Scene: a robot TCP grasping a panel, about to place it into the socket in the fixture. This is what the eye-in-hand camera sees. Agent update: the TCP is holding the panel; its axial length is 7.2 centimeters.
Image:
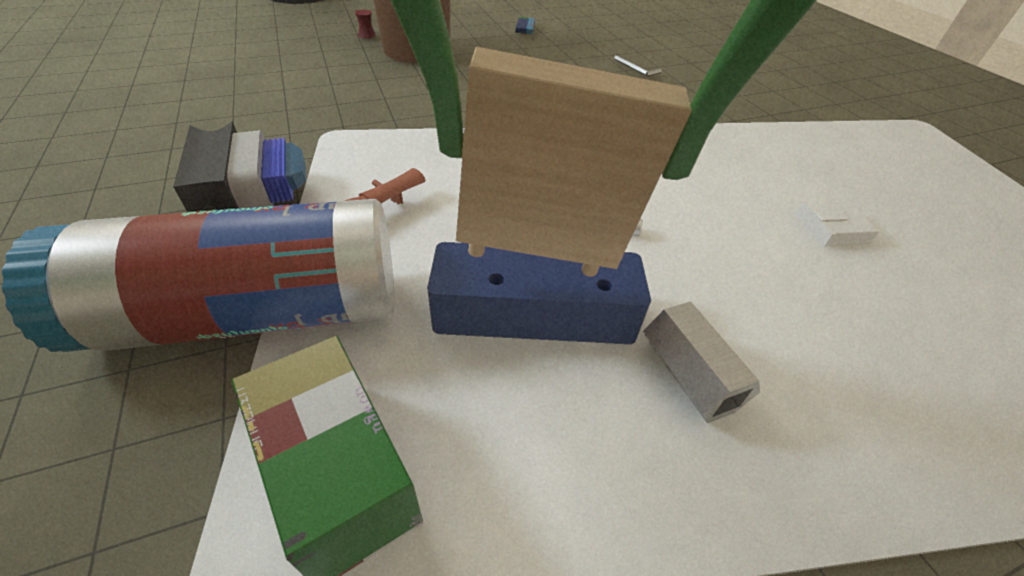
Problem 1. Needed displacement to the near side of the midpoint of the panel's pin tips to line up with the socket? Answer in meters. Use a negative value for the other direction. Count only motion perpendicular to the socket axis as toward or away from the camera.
-0.0029
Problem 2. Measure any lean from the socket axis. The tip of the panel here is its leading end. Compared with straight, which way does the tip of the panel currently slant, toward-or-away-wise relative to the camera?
Away from the camera
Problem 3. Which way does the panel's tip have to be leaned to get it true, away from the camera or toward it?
Toward
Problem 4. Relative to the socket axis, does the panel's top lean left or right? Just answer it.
Right
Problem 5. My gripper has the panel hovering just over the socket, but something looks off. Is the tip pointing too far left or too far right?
Too far left.
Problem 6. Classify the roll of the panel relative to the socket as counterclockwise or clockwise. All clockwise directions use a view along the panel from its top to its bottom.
Clockwise
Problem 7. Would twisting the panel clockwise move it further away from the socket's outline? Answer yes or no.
Yes
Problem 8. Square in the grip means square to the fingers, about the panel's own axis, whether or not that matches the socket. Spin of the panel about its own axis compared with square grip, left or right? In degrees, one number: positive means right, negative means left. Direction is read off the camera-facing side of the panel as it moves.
1
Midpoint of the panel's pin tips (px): (532, 262)
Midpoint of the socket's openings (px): (550, 281)
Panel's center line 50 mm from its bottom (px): (563, 148)
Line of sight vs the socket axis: 45°
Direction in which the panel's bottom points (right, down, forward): [-0.15, 0.63, 0.76]
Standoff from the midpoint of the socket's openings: 0.0121 m
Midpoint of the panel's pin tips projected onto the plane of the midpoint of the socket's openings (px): (530, 284)
